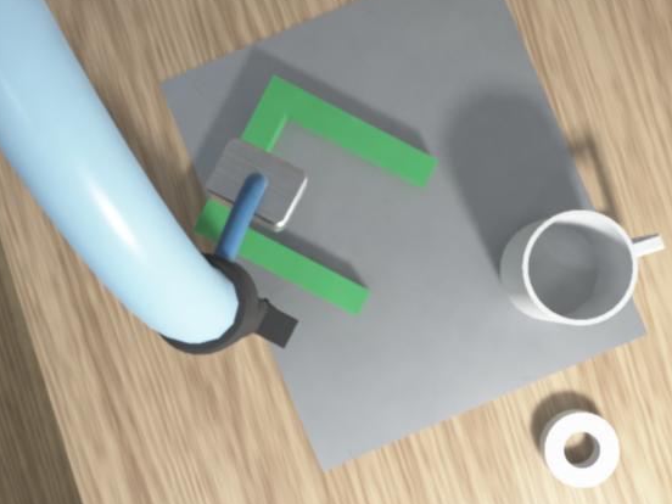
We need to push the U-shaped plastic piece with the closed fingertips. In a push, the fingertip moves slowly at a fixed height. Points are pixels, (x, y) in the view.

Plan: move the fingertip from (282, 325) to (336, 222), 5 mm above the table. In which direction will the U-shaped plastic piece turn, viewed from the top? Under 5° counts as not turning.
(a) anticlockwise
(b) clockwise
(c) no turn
a
